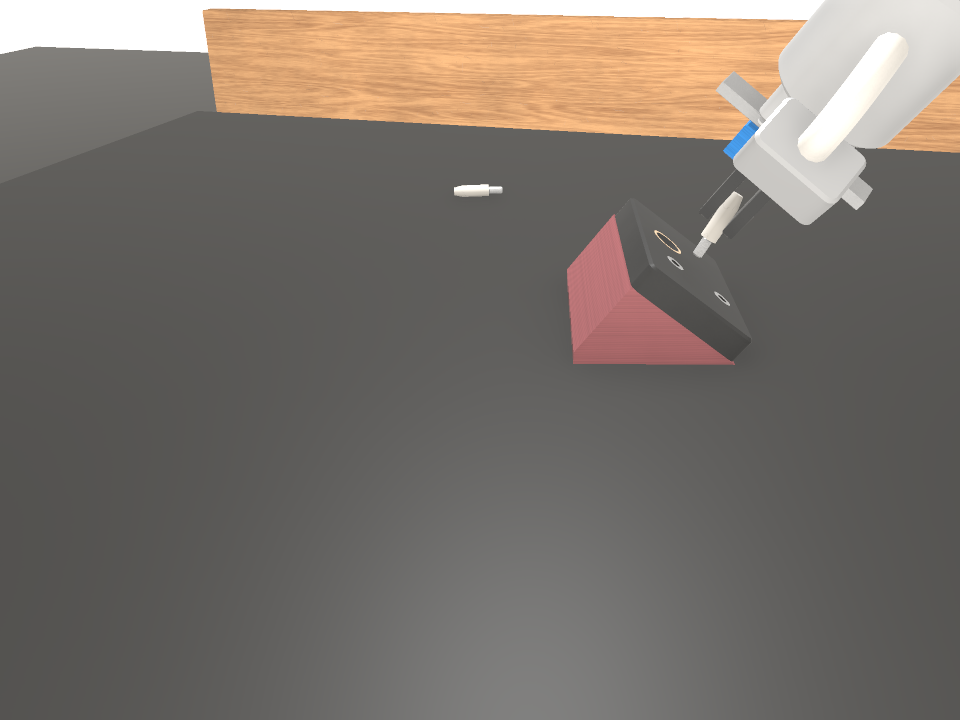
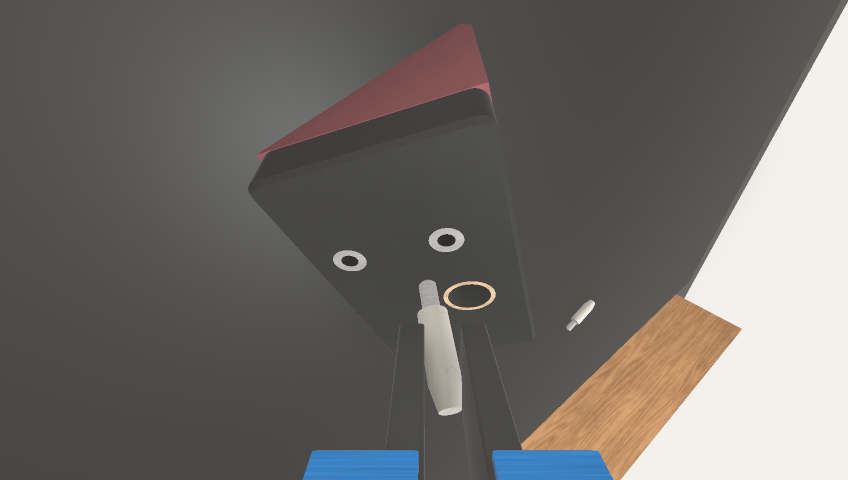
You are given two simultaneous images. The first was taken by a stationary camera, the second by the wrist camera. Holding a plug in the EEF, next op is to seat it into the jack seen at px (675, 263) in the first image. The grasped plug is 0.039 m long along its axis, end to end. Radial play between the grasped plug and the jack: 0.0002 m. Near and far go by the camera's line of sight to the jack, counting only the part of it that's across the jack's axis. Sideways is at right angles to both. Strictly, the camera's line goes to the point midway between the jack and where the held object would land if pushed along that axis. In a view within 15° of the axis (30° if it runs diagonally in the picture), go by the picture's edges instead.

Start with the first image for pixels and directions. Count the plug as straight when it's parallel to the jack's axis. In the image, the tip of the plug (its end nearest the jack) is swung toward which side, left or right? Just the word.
right

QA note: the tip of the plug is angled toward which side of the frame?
Right

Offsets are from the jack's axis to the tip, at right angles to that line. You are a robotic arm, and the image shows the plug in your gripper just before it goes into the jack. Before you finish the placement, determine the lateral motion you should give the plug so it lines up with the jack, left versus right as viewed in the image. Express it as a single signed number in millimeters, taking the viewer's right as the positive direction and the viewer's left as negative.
-6 mm

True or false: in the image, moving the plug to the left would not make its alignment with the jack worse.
True

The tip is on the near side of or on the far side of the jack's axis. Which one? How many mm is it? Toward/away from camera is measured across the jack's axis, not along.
12 mm to the far side
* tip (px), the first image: (696, 255)
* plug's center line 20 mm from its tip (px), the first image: (717, 224)
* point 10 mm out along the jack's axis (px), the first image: (688, 249)
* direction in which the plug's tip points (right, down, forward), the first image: [-0.48, 0.79, 0.37]
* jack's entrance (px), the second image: (446, 240)
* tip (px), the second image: (426, 283)
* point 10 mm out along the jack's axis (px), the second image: (447, 265)
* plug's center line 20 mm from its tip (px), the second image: (437, 341)
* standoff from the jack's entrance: 8 mm
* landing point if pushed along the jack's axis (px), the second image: (426, 262)
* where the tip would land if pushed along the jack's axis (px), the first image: (686, 267)

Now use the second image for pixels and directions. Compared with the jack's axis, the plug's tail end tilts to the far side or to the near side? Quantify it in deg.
0.5° to the far side
